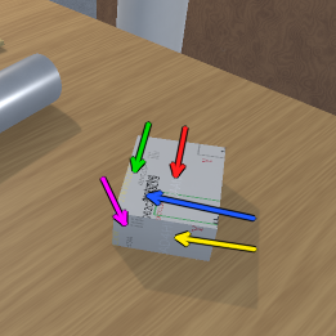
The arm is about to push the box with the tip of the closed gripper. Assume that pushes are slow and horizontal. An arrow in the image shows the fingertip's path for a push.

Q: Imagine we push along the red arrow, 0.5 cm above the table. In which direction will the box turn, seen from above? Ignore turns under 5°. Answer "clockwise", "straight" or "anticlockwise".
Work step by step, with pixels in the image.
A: The push goes from (185, 128) to (175, 175).
In the image, it goes mostly down.
The center of mass is at (171, 194). Projected to the push's height, it's at (169, 203).
The push's line passes through the center of mass.
Pushing down, through the center of mass, slides it with almost no turn.
Answer: straight
